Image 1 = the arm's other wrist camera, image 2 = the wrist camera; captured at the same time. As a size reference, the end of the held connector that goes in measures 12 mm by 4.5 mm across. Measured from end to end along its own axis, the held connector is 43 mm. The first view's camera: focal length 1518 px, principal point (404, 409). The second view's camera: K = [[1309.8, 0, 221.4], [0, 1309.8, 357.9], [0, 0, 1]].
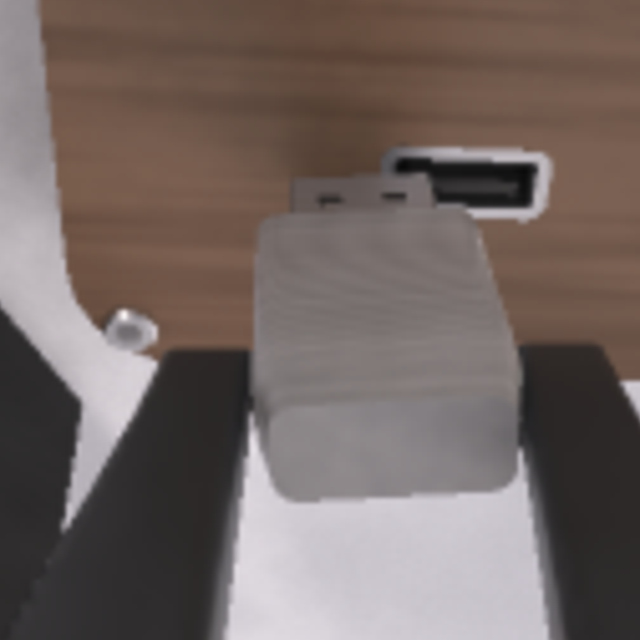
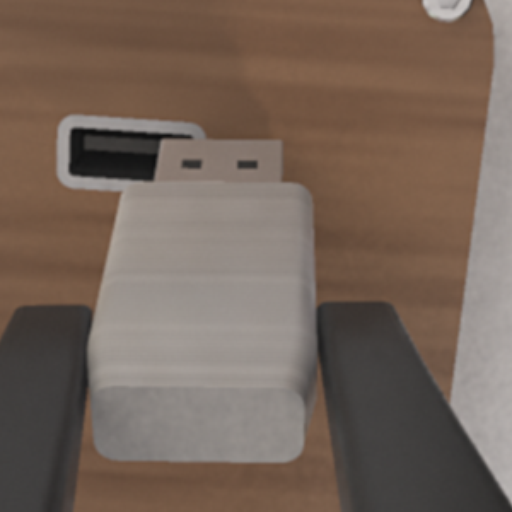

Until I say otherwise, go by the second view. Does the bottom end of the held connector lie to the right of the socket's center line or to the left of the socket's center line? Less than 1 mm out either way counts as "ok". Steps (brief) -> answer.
Tip at (222, 159), socket at (131, 155)
Gap along the axis ≈ 2.1 mm
Pushed straight in, it lands at (222, 155)
Its miss has a component of 91.3 px right
Scale that way ≈ 9.91 px/mm
Offset = 91.3 / 9.91 = 9.2 mm
Answer: Right
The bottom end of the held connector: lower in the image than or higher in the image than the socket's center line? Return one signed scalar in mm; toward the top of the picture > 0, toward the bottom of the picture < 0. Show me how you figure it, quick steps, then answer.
Tip at (222, 159), socket at (131, 155)
Gap along the axis ≈ 2.1 mm
Pushed straight in, it lands at (222, 155)
Its miss has a component of 0.1 px toward the top of the picture
Scale that way ≈ 9.89 px/mm
Offset = 0.1 / 9.89 = 0.0 mm
Answer: 0.0
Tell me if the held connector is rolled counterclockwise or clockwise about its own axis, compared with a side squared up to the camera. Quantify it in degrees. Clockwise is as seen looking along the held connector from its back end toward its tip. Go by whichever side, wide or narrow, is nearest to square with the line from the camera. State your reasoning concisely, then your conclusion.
Across its tip, its midline runs from (162, 159) to (282, 159)
Square to the camera, that would run from (162, 153) to (282, 164)
So it's rolled about 6° counterclockwise
Answer: 6 deg counterclockwise
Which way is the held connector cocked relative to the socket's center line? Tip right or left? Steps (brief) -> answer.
Tip at (222, 159)
30 mm back along its center line: (207, 324)
If it were straight, that would be at (221, 225)
The difference has a component of 14.9 px left
At about 12.65 px/mm, that's 14.9 / 12.65 = 1.2 mm
Its back end leans asin(1.2 / 30) = 2° that way, so its tip points right
Answer: Right
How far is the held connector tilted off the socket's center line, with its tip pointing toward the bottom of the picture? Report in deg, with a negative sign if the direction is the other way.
-16
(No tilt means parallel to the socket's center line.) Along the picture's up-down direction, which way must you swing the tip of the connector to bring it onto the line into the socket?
Downward
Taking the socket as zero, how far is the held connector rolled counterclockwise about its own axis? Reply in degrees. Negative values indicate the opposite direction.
4
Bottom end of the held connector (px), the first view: (359, 200)
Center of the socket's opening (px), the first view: (464, 183)
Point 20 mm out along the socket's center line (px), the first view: (480, 337)
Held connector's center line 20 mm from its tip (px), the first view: (373, 295)
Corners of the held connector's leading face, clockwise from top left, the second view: (161, 138), (283, 138), (282, 179), (163, 179)
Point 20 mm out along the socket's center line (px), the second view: (115, 194)
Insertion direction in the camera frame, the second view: [0.00, -0.31, 0.95]
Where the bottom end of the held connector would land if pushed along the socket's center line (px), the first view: (359, 185)
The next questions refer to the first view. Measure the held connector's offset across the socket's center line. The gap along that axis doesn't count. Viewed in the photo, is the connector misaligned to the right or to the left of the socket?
Left
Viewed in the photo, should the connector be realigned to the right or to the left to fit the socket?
Right
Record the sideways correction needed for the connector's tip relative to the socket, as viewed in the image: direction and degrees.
Right, 3°
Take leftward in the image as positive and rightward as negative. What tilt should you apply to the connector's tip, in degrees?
-3°
